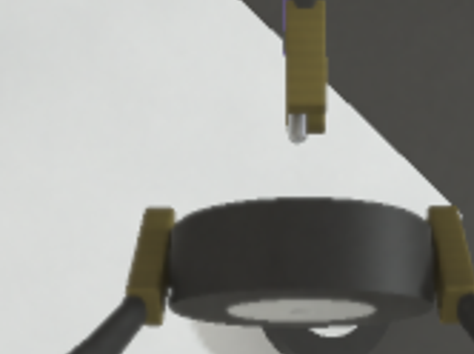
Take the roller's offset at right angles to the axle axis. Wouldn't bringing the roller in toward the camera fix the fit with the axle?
No
